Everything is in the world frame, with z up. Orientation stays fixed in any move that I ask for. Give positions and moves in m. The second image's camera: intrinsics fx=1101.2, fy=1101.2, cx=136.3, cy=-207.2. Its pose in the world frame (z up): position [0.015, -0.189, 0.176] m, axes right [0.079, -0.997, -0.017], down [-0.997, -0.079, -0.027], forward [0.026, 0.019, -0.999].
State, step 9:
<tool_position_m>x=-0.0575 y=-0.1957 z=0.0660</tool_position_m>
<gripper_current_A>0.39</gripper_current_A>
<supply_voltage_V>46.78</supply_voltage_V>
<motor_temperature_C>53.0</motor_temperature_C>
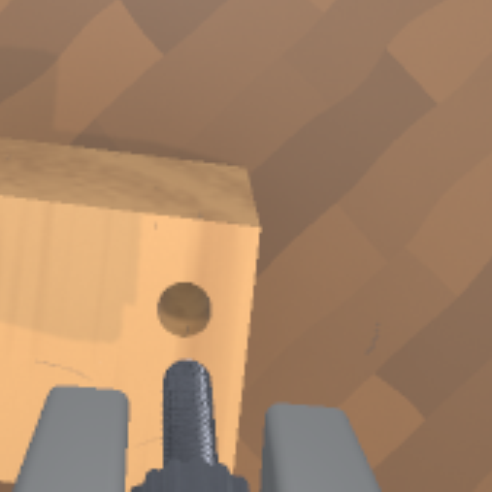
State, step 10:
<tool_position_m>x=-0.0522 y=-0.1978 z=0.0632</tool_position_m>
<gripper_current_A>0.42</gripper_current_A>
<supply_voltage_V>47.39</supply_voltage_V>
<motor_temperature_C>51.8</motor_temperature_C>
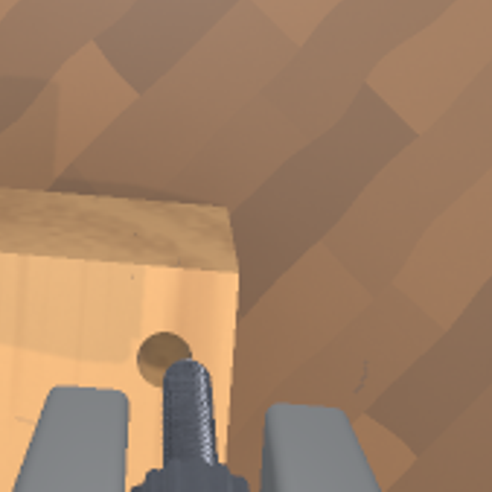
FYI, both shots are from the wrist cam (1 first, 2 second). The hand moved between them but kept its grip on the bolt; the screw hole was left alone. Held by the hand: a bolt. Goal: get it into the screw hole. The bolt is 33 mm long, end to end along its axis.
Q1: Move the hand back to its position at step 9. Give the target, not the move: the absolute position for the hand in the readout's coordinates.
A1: x=-0.0575 y=-0.1957 z=0.0660
